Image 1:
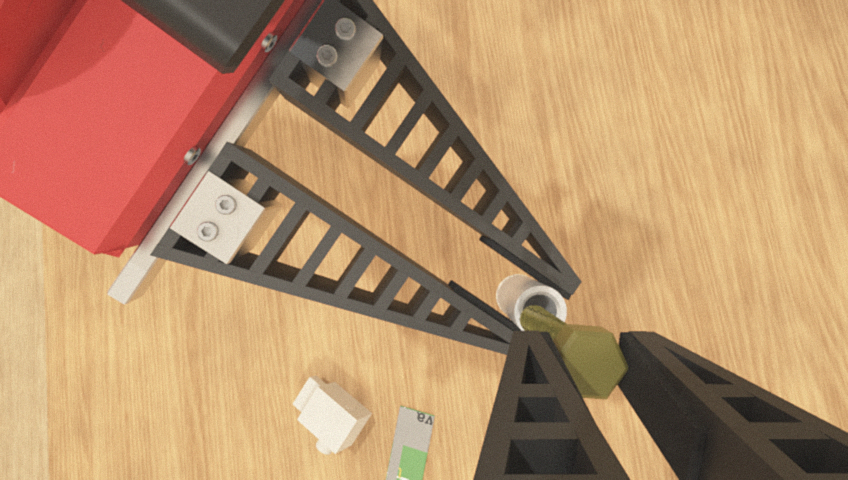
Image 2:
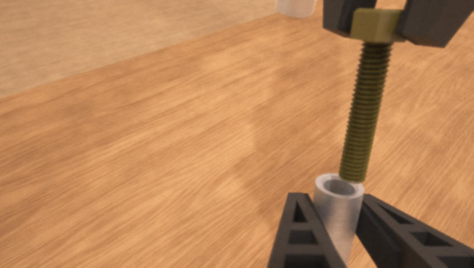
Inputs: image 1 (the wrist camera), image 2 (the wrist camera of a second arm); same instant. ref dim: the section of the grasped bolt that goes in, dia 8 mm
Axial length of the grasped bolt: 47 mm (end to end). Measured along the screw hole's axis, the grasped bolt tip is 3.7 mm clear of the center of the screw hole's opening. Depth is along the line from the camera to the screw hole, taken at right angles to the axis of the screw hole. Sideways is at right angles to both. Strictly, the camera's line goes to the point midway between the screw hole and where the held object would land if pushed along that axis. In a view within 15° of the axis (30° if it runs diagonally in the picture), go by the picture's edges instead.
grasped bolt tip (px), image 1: (533, 319)
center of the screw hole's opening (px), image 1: (540, 311)
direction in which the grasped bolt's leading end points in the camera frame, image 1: [-0.03, -0.04, 1.00]
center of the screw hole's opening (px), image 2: (339, 185)
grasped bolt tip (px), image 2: (351, 177)
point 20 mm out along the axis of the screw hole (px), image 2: (350, 124)
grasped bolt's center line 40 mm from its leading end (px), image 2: (378, 39)
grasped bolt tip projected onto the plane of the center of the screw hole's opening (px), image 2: (349, 187)
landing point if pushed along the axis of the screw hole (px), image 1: (530, 316)
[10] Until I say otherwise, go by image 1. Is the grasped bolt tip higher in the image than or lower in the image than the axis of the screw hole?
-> lower
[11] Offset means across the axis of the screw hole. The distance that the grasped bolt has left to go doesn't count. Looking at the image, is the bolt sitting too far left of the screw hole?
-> Yes
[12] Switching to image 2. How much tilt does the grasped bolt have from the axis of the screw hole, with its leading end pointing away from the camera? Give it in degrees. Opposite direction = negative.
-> 0
